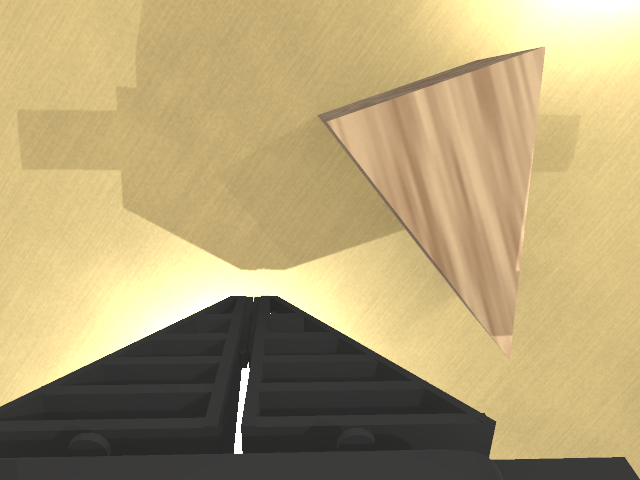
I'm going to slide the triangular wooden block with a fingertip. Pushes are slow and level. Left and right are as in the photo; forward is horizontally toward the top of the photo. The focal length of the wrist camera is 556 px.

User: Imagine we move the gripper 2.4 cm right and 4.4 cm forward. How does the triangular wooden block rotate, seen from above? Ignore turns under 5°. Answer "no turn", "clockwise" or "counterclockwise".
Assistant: clockwise

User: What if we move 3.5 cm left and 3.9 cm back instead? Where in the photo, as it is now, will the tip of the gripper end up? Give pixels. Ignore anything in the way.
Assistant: (114, 459)

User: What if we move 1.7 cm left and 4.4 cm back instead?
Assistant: (190, 472)
